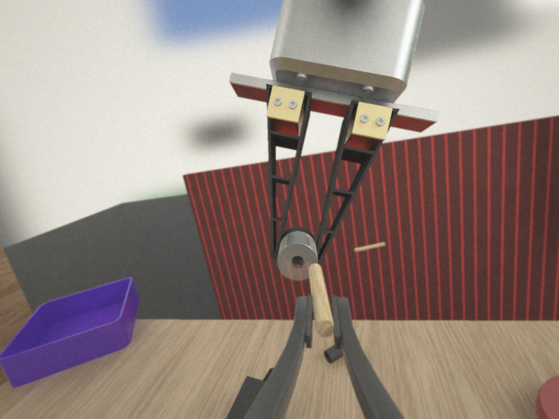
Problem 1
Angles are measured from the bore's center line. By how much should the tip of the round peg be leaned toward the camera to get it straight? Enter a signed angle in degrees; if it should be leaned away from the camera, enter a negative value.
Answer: 2°
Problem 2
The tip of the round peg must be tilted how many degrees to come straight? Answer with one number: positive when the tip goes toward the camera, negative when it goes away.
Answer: +2°
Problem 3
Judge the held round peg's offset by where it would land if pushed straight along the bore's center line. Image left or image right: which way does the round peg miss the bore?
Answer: Image right
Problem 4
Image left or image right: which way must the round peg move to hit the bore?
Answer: Image left
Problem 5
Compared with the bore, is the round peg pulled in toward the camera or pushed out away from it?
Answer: Pushed out
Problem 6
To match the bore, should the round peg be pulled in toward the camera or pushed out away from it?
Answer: Pulled in
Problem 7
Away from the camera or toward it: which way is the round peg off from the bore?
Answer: away
